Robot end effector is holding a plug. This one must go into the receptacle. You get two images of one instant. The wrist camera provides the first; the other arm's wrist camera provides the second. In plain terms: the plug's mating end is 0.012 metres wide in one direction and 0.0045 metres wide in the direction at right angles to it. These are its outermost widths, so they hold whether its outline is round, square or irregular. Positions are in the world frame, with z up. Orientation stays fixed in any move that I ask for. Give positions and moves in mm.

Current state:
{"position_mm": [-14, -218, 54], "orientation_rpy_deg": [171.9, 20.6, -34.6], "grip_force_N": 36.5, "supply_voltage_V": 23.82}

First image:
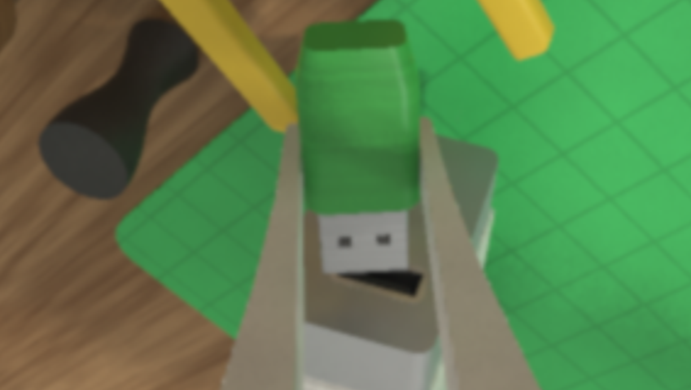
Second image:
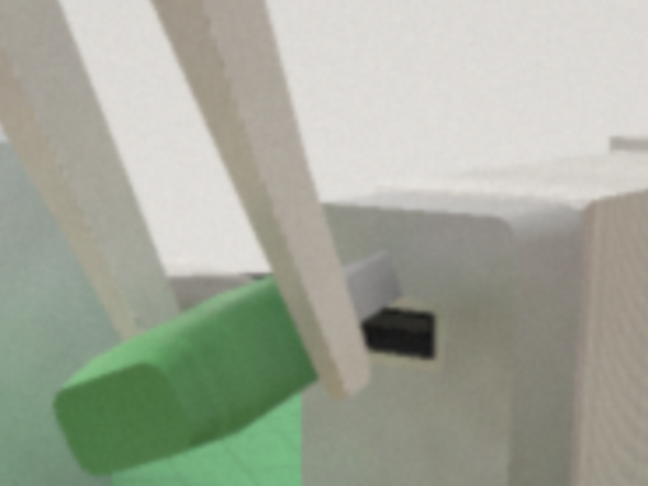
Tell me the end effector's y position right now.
-218
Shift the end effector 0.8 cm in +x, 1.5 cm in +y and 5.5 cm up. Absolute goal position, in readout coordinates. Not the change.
[-6, -203, 109]
